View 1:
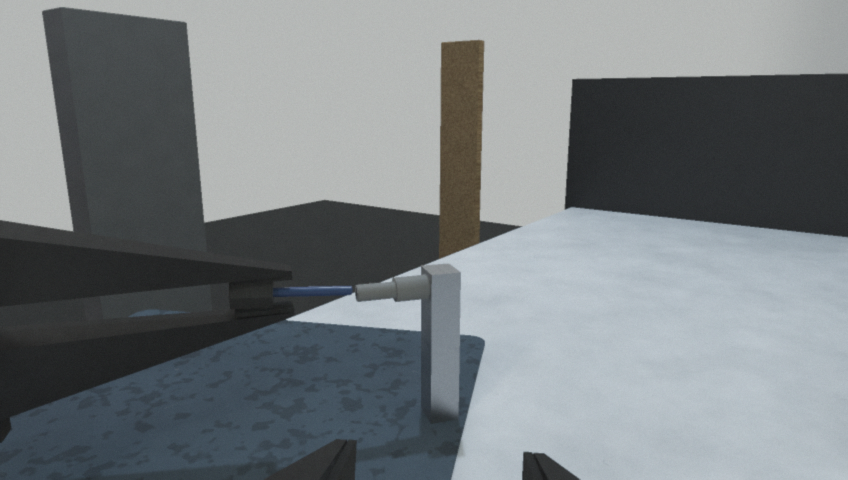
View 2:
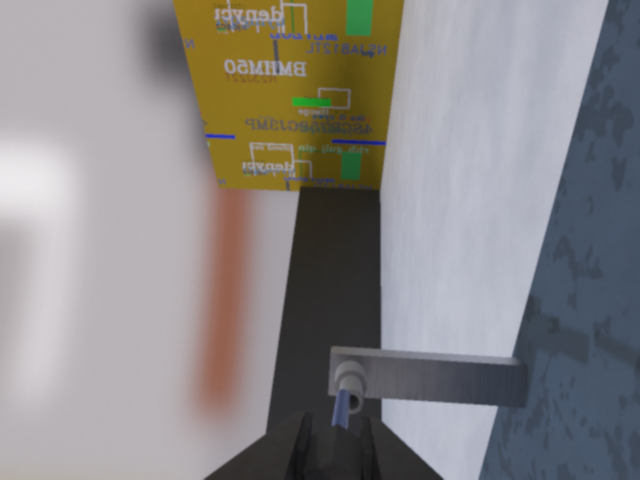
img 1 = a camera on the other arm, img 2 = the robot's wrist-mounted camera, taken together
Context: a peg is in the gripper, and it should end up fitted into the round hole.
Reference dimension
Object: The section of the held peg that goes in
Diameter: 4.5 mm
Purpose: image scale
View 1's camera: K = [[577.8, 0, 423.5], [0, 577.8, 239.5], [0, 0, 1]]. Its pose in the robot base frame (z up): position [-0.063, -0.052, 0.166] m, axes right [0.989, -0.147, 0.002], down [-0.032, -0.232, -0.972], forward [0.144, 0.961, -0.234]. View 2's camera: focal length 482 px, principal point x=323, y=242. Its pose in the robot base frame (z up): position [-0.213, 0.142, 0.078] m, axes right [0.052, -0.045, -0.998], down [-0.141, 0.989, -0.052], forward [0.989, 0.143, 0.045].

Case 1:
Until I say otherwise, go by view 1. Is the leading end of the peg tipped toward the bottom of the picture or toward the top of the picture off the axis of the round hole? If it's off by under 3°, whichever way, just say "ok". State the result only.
Down

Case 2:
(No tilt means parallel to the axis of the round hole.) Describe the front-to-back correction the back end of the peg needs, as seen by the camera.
Leaning toward the camera

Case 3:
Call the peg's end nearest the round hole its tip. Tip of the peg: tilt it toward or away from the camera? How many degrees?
Away, 5°

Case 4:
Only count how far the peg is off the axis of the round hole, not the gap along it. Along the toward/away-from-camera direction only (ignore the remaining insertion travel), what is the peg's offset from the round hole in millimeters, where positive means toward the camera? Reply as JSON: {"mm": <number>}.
{"mm": 4}

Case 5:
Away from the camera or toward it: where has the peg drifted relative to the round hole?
Toward it

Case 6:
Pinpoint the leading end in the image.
x=352, y=290

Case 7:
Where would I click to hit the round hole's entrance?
x=356, y=293

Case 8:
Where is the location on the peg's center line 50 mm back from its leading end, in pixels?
x=244, y=292

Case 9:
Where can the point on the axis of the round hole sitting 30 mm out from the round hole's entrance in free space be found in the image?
x=294, y=299

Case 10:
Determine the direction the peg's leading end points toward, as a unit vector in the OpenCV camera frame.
[0.98, 0.00, 0.21]

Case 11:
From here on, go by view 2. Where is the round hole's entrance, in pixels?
x=351, y=402

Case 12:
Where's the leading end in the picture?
x=343, y=394

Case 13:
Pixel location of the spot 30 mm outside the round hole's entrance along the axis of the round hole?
x=352, y=434

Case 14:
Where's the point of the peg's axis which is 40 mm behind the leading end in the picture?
x=335, y=455

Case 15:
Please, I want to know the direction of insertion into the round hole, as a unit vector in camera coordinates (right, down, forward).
[0.04, 0.02, 1.00]

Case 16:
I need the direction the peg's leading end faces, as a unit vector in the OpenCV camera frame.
[0.09, -0.08, 0.99]

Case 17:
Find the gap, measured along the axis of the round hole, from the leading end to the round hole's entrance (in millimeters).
3 mm

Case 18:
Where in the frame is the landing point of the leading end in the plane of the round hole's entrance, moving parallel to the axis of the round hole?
x=343, y=392

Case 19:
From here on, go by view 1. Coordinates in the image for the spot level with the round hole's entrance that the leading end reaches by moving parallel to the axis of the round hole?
x=357, y=289

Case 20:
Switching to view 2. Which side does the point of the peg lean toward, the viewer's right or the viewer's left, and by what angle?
The viewer's right, 3°

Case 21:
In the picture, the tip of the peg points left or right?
right
